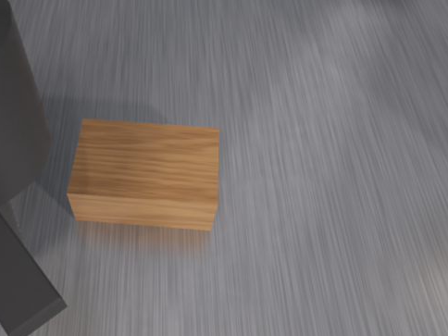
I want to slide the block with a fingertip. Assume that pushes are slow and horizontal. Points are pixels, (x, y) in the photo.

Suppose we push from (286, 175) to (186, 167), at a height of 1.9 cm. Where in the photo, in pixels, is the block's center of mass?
(146, 174)

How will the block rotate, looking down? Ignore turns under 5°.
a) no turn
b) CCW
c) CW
a
